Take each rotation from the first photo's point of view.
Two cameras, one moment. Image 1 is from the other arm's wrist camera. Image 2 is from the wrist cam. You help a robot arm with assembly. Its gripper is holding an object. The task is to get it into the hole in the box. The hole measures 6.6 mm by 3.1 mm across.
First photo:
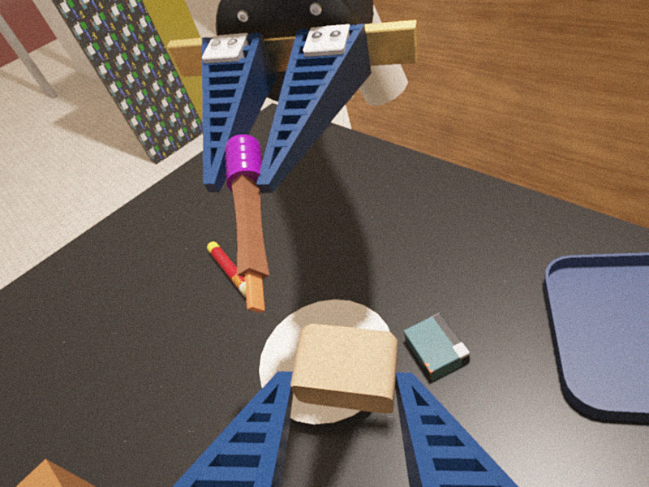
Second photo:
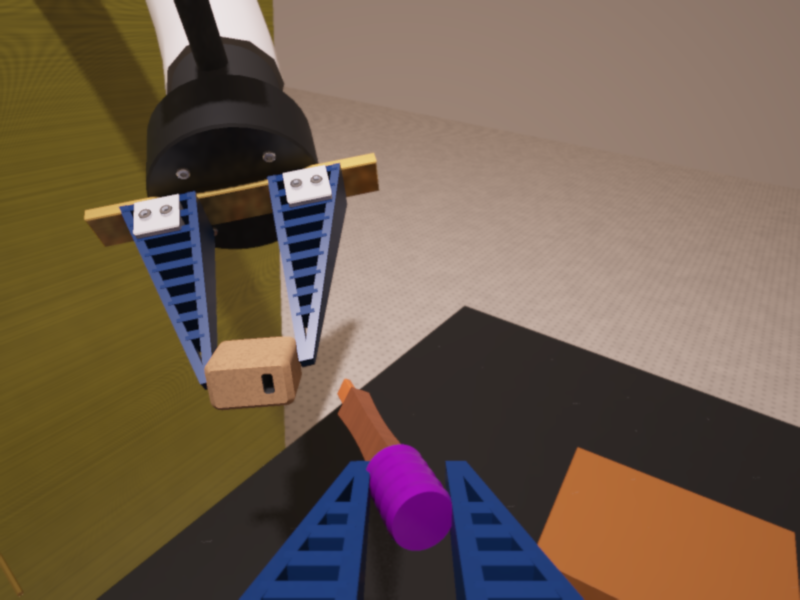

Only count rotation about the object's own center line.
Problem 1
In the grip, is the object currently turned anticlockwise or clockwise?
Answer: Anticlockwise
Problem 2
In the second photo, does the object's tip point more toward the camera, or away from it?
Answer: Away
